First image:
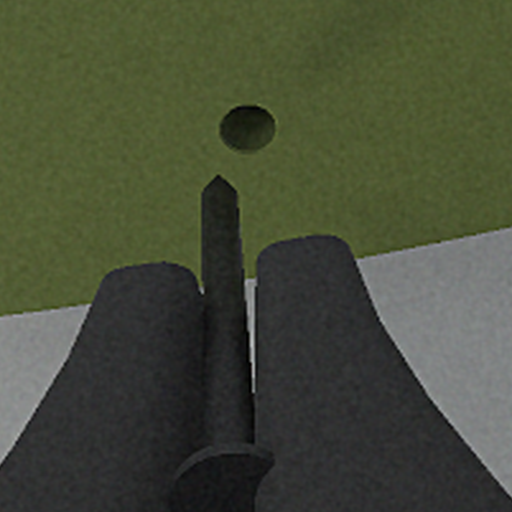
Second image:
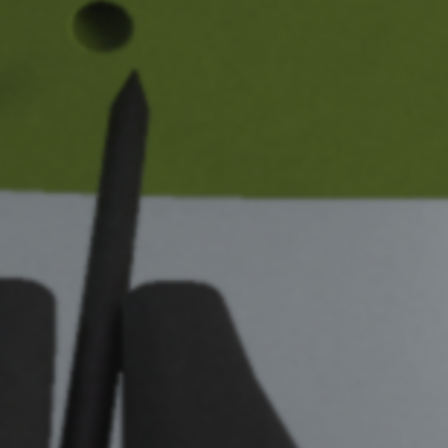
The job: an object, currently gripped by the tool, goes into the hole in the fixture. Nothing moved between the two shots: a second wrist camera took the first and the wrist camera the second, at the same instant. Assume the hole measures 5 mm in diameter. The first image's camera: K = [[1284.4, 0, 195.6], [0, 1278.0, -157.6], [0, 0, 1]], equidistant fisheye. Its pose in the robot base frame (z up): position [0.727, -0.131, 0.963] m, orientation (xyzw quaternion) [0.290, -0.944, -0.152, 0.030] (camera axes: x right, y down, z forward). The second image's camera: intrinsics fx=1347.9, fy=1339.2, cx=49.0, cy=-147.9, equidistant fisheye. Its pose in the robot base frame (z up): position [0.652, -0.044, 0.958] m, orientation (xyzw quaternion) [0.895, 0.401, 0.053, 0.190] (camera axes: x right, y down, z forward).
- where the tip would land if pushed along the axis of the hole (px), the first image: [219, 136]
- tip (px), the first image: [218, 177]
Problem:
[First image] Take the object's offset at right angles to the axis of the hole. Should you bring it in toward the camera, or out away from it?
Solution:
In toward the camera
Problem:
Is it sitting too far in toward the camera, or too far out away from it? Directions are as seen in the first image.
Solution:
Too far out away from it
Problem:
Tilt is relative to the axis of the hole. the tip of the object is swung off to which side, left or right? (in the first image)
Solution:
left
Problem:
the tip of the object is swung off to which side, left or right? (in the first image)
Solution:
left
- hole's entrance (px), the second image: [101, 28]
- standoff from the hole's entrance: 6.9 mm
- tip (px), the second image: [134, 71]
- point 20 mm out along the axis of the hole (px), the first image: [249, 258]
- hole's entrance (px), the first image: [248, 129]
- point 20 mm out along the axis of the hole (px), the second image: [94, 169]
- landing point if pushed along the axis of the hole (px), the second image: [134, 27]
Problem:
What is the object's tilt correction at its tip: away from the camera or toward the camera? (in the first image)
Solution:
The tip needs 10° toward the camera.
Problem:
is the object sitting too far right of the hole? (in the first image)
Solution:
no
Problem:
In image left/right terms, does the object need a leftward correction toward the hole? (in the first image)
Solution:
No
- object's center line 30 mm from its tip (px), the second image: [93, 383]
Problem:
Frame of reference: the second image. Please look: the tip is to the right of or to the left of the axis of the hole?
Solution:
right
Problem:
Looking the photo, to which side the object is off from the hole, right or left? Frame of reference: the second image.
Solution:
Right
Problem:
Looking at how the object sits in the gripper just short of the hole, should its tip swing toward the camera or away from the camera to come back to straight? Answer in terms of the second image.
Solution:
Its tip should swing 10° away from the camera.
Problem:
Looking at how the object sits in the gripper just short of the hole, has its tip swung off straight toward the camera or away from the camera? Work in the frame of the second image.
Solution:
Its tip has swung 10° toward the camera.
